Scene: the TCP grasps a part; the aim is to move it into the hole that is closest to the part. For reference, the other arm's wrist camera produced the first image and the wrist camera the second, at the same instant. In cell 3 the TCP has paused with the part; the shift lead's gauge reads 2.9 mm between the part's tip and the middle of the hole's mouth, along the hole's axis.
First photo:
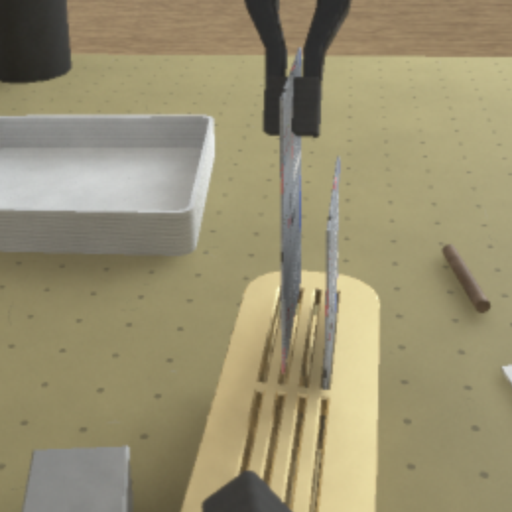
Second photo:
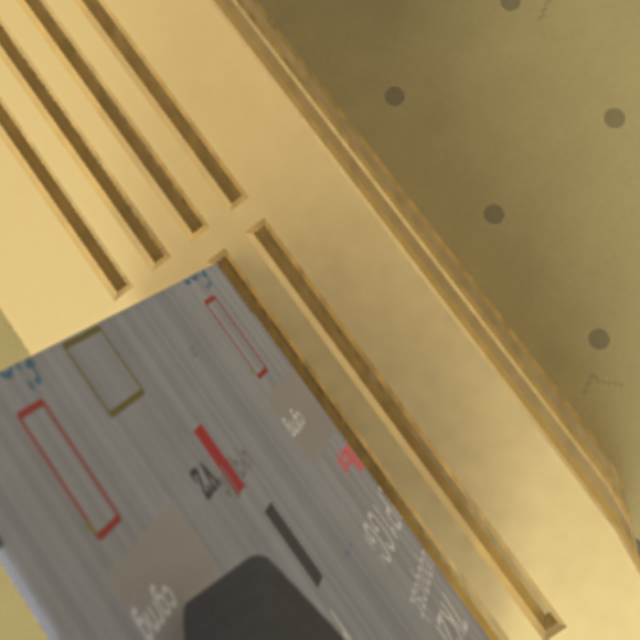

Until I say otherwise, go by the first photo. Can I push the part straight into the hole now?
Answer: Yes. It's lined up and straight, so push it straight in.
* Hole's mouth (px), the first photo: [292, 331]
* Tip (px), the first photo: [292, 324]
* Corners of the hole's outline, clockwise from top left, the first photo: [297, 289], [302, 289], [285, 382], [280, 381]
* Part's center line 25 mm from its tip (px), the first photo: [291, 256]
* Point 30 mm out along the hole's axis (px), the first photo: [292, 250]
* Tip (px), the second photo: [353, 456]
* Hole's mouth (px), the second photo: [356, 451]
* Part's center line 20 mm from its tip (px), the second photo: [329, 503]
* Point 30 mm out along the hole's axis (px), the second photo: [318, 522]
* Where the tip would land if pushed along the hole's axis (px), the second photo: [356, 450]
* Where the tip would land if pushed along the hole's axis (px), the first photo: [292, 331]
